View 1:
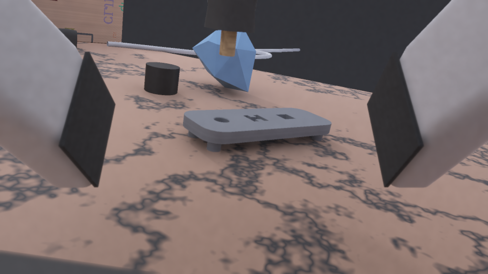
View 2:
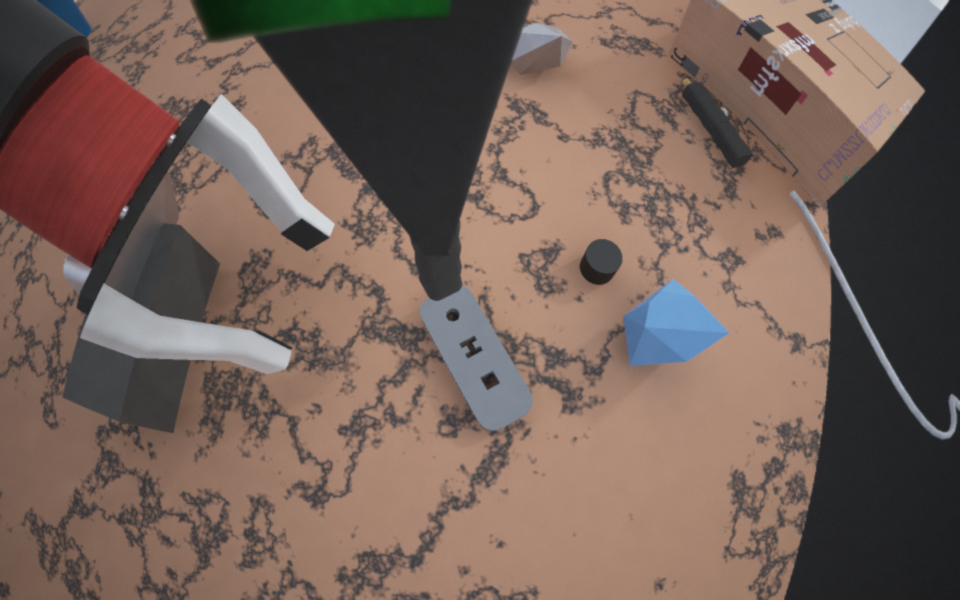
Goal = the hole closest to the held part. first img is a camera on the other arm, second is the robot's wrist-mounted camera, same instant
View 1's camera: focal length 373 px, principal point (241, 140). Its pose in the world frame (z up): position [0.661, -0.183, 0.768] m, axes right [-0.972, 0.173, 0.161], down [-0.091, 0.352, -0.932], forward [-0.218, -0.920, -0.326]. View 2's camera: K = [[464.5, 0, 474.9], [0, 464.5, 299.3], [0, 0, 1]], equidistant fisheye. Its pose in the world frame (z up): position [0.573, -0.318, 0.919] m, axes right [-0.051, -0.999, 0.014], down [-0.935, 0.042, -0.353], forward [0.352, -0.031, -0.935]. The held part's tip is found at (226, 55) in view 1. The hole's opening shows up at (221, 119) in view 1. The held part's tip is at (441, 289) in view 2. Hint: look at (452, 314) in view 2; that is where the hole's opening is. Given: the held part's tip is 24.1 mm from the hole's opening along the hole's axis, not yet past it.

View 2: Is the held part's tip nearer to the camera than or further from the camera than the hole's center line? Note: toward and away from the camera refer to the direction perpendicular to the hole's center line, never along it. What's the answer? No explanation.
Further

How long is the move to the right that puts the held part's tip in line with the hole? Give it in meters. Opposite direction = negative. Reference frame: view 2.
0.0034

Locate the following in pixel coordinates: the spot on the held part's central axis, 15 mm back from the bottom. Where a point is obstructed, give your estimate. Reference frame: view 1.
(231, 8)

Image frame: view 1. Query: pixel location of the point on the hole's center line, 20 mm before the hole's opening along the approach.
(229, 66)

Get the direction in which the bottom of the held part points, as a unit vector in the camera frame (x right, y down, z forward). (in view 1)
[-0.11, 0.94, 0.34]

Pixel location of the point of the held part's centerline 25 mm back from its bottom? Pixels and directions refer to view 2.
(437, 258)

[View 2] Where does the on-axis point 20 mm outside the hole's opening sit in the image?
(451, 298)

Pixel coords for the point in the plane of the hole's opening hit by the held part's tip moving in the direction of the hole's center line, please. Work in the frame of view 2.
(444, 310)

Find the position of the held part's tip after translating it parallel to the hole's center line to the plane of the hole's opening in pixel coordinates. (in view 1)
(217, 122)
